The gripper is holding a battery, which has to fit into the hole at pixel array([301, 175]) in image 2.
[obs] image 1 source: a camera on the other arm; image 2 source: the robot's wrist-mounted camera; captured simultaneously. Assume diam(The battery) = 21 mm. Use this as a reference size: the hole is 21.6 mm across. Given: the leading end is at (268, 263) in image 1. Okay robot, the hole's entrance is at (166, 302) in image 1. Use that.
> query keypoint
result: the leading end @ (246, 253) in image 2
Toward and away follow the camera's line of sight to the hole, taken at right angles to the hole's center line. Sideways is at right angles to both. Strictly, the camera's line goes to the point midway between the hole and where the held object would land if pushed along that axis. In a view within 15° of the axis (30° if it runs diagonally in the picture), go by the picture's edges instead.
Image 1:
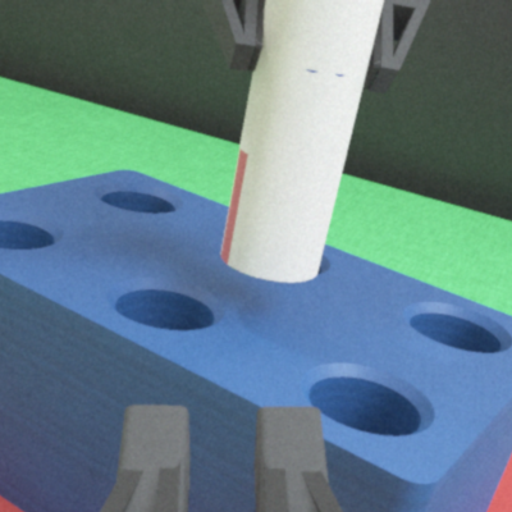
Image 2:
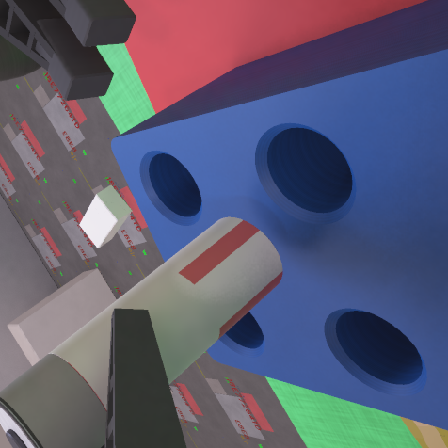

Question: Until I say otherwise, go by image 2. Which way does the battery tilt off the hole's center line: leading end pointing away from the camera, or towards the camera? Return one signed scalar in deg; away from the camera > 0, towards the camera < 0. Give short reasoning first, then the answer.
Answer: Leading end at (246, 253)
50 mm back along its center line: (97, 379)
If it were straight, that would be at (93, 375)
The difference has a component of 0.4 px towards the camera
At about 1.43 px/mm, that's 0.4 / 1.43 = 0.3 mm
Its rear end leans asin(0.3 / 50) = 0° that way
So: 0
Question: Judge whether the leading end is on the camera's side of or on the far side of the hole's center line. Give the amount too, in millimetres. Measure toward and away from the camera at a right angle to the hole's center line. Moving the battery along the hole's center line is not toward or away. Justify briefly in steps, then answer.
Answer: Image 2: leading end at (246, 253), hole at (301, 175)
Image 1: leading end at (268, 263), hole at (166, 302)
Let g be the gap along the axis, d the offset away from image 2's camera, and s the offset downward in image 2
s ≈ 6.3 mm
In image 2 it looks 21.5 mm out along the axis: 0.71 g + 0.7 d - 0.02 s = 21.5
In image 1 it looks 20.3 mm across the axis (right is positive): 0.99 d + 0.14 s = 20.3
Solving: g = 11.1 mm, d = 19.6 mm
So: 19.6 mm to the far side
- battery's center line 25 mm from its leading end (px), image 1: (293, 146)
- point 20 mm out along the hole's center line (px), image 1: (179, 213)
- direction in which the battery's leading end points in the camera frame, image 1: [-0.16, 0.86, 0.48]
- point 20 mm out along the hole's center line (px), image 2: (244, 218)
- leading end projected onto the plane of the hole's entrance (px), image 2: (274, 230)
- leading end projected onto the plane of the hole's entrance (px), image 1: (258, 310)
